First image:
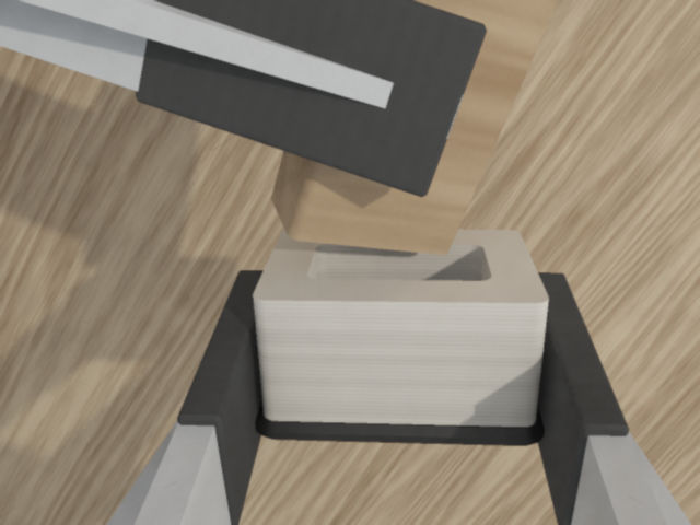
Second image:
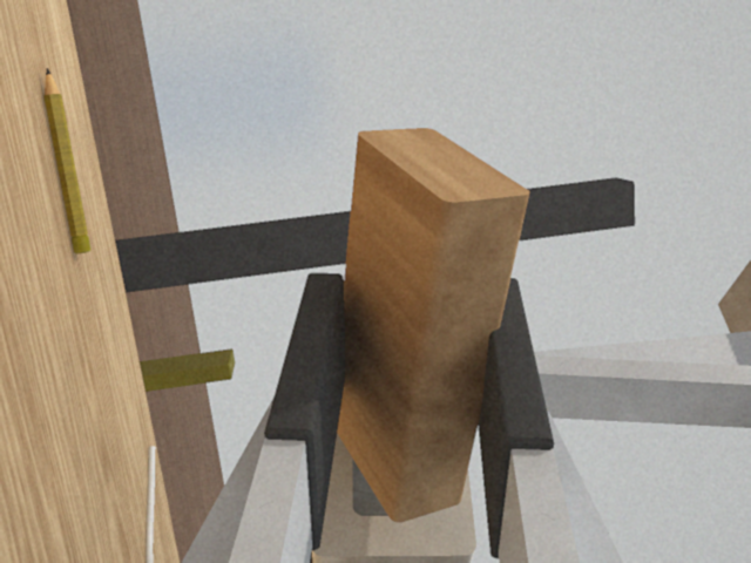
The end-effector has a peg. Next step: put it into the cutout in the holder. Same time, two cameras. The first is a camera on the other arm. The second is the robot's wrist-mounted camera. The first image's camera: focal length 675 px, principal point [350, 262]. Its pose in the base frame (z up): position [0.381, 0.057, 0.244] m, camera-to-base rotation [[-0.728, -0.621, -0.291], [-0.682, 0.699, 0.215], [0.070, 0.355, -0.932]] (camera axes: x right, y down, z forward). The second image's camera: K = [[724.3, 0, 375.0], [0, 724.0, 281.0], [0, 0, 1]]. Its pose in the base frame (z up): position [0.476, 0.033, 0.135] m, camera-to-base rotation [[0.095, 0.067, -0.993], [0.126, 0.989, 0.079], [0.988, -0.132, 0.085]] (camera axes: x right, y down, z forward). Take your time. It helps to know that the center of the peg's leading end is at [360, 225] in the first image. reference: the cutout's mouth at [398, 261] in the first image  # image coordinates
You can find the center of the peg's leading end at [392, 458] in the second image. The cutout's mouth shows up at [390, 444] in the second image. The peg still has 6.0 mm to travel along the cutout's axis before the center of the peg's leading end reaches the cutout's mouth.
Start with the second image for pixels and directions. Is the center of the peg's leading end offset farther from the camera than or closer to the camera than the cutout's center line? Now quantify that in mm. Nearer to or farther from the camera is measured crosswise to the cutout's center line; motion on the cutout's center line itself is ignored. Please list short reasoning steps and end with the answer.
The second image: tip at [392, 458], cutout at [390, 444]
The first image: tip at [360, 225], cutout at [398, 261]
Let g be the gap along the axis, d the offset away from the second image's camera, and s the offset to the right in the second image
s ≈ 0.6 mm
In the second image it looks -2.3 mm out along the axis: 0.48 g + 0.88 d = -2.3
In the first image it looks 5.5 mm out along the axis: 0.92 g - 0.04 d - 0.4 s = 5.5
Solving: g = 6.0 mm, d = -5.9 mm
Final answer: closer, 5.9 mm
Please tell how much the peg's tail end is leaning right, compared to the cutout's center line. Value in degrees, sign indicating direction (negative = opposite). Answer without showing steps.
3
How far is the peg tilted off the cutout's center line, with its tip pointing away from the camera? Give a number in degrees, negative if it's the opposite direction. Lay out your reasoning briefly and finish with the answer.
If it were straight, the peg would be seen about 28° from end-on
It's seen about 47° from end-on
Its tail end leans 47 - 28 = 19° farther from the camera, so its tip points closer to the camera
Final answer: -19
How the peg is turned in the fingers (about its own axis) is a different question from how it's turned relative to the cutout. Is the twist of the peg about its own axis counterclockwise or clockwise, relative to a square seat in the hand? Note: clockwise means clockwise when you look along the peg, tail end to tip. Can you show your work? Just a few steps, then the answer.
Across its tip, its midline runs from [358, 467] to [425, 449]
Square in the fingers, that would run from [355, 453] to [430, 462]
So it's rolled about 29° counterclockwise
Final answer: counterclockwise
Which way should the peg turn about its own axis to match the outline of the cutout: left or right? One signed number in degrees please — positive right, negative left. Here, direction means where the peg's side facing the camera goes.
-24
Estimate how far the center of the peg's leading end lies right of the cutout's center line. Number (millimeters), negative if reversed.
0.6
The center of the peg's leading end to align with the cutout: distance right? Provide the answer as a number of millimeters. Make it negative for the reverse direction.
-0.6
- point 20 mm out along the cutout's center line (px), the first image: [399, 135]
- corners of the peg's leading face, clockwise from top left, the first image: [268, 194], [418, 213], [451, 255], [289, 239]
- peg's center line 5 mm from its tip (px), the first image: [370, 197]
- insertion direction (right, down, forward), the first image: [0.02, 0.92, 0.40]
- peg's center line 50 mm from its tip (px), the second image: [432, 194]
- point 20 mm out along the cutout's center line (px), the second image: [395, 385]
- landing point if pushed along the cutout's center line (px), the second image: [391, 474]
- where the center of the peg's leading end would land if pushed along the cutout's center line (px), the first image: [361, 260]
